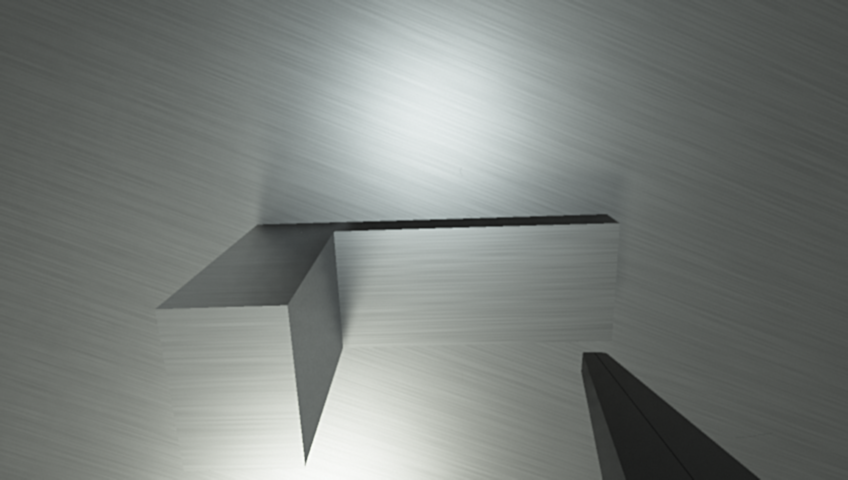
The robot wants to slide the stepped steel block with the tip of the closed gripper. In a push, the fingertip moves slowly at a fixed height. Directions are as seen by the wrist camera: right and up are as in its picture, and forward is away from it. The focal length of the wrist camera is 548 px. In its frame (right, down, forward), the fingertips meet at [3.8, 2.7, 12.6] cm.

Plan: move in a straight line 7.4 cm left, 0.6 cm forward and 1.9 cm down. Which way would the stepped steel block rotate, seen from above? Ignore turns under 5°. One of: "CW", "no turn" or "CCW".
CW

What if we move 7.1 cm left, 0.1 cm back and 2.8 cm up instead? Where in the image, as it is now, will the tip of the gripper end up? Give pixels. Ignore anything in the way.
[282, 238]

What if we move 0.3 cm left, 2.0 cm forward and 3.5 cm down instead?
[558, 472]

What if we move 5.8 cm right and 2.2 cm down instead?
[846, 455]

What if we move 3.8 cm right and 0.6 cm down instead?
[758, 385]
